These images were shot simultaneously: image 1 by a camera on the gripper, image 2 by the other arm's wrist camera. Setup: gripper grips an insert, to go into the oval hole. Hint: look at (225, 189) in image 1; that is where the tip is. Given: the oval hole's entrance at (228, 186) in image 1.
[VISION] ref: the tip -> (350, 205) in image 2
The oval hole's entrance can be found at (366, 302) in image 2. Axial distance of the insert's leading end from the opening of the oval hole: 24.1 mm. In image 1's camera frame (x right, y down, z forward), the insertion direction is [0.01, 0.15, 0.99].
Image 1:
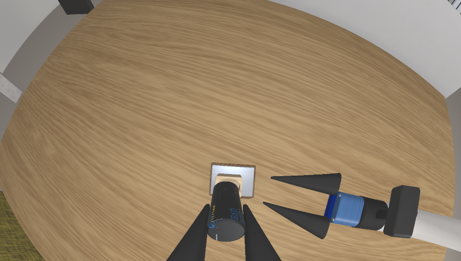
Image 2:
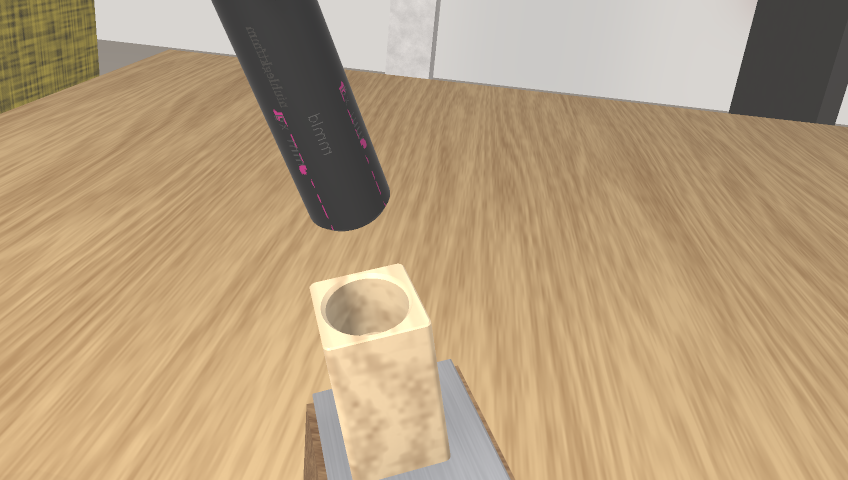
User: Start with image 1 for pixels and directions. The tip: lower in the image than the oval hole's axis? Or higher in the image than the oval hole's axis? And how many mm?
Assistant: higher, 1 mm
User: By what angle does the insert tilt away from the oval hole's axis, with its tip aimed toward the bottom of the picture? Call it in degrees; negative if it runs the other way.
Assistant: -11
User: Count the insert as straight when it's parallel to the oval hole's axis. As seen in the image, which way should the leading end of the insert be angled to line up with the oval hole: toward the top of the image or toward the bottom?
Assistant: bottom
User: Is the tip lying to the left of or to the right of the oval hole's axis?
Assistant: left
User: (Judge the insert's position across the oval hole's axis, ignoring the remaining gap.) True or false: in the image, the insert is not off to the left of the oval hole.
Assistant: False
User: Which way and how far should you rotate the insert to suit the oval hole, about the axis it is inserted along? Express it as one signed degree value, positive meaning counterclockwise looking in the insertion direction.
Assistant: -4°
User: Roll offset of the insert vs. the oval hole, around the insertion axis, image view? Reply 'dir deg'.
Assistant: ccw 4
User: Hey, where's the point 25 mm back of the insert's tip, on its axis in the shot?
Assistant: (225, 198)
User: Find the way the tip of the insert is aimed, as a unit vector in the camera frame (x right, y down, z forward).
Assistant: [-0.03, -0.05, 1.00]
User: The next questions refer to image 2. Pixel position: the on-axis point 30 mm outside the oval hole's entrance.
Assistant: (344, 185)
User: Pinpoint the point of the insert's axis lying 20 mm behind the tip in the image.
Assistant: (318, 126)
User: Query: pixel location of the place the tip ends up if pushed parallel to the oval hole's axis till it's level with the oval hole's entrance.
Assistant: (368, 297)
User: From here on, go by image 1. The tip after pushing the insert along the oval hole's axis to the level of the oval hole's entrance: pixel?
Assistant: (226, 186)
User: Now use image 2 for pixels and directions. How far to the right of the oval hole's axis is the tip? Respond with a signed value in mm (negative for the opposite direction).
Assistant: 1
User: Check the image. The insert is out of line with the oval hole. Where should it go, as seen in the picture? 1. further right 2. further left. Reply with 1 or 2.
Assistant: 2
